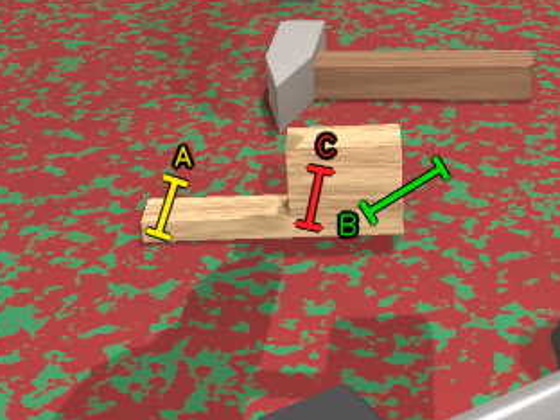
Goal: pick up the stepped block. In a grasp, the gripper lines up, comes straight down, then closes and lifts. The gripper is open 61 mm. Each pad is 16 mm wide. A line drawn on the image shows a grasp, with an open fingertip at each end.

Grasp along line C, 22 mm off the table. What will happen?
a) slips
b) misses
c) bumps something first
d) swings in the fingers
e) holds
e
